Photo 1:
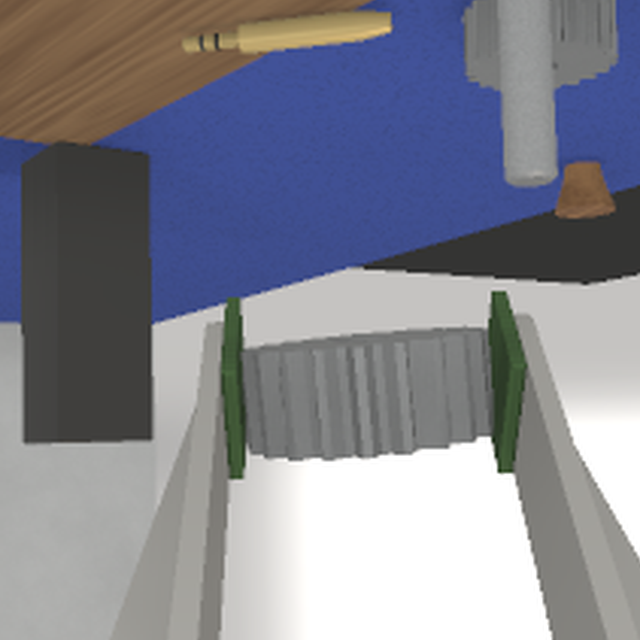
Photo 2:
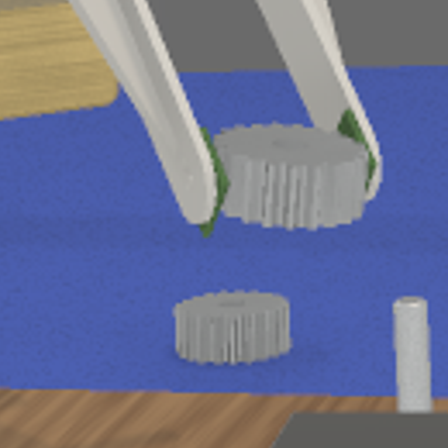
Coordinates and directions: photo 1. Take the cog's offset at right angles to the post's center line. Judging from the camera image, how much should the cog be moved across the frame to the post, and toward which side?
23.9 mm toward the right
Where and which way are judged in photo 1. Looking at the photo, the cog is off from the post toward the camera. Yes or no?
Yes
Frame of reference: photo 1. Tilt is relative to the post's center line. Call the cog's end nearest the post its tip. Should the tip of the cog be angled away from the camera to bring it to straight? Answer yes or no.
yes
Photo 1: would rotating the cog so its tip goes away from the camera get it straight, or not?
yes
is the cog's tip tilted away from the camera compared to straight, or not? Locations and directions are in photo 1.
no
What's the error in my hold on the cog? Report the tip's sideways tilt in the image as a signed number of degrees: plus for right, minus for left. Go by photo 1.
-3°
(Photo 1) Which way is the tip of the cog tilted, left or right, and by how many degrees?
Left, 3 degrees
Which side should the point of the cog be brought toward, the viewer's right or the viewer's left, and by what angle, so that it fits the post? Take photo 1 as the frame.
The viewer's right, 3°
